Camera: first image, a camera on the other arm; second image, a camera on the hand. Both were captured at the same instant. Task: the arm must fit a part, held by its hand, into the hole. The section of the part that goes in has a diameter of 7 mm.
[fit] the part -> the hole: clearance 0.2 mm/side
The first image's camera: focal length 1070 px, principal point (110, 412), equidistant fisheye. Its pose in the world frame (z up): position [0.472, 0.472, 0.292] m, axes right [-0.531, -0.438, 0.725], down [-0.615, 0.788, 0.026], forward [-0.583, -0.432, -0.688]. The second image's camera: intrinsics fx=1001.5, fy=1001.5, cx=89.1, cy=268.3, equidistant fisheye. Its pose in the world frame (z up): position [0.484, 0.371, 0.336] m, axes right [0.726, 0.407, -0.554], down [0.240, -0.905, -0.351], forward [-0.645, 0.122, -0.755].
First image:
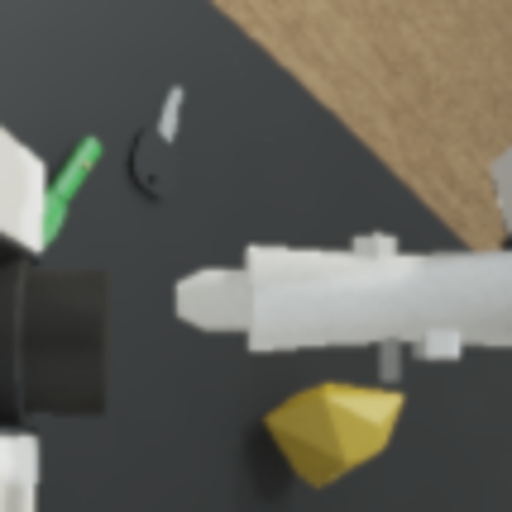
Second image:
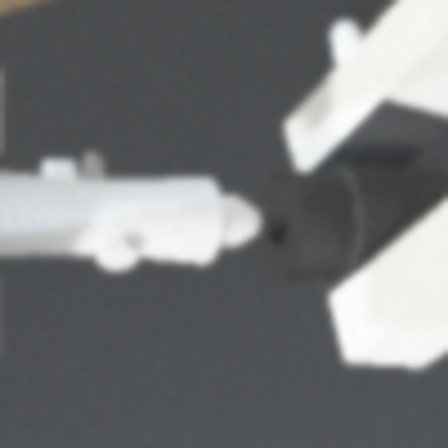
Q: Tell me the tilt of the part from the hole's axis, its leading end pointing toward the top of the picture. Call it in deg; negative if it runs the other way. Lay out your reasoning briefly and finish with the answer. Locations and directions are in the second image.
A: Leading end at (253, 221)
30 mm back along its center line: (61, 215)
If it were straight, that would be at (58, 216)
The difference has a component of 0.8 px toward the top of the picture
At about 7.17 px/mm, that's 0.8 / 7.17 = 0.1 mm
Its back end leans asin(0.1 / 30) = 0° that way
So: 0

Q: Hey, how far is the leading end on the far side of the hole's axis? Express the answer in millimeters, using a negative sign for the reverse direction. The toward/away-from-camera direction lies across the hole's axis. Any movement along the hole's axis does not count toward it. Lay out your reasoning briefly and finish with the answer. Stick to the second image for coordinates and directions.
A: The second image: leading end at (253, 221), hole at (277, 224)
The first image: leading end at (177, 300), hole at (105, 341)
Let g be the gap along the axis, d the offset away from the second image's camera, and s the offset downward in the second image
s ≈ -0.3 mm
In the second image it looks 3.7 mm out along the axis: 0.89 g + 0.45 d = 3.7
In the first image it looks -4.9 mm across the axis (down is positive): 0.59 d - 0.8 s = -4.9
Solving: g = 8.6 mm, d = -8.7 mm
So: -8.7
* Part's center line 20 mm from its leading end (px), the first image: (350, 298)
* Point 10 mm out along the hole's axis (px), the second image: (221, 222)
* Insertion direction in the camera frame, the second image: [0.96, 0.01, 0.28]
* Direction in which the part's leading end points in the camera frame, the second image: [0.95, 0.01, 0.32]
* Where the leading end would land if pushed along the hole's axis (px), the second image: (303, 223)
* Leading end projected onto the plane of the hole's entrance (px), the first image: (103, 299)
